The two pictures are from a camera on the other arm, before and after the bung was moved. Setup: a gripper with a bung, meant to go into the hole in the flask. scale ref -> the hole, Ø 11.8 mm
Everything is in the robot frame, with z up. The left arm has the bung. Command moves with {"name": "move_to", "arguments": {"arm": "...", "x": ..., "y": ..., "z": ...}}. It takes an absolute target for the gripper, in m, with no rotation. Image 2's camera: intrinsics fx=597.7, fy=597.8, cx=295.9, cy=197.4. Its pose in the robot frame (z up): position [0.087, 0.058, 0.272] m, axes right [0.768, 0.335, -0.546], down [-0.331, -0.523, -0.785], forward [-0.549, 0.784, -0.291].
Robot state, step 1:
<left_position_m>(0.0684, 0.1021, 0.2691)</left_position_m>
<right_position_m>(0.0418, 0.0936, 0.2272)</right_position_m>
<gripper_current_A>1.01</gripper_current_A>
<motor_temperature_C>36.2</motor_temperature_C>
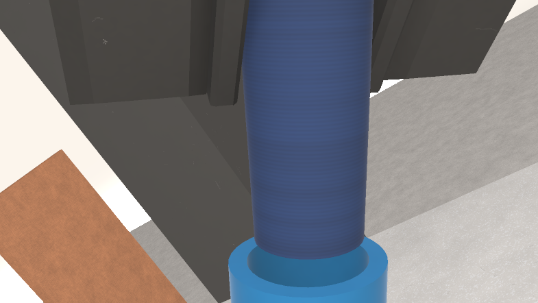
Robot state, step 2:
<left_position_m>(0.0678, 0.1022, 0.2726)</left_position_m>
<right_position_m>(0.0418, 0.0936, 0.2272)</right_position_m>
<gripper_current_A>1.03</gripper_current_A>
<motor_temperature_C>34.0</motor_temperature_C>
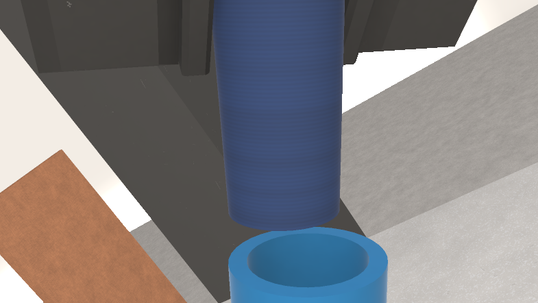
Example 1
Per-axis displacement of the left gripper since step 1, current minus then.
(-0.0006, 0.0001, 0.0035)

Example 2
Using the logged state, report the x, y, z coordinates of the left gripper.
(0.0678, 0.1022, 0.2726)

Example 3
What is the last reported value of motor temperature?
34.0 C
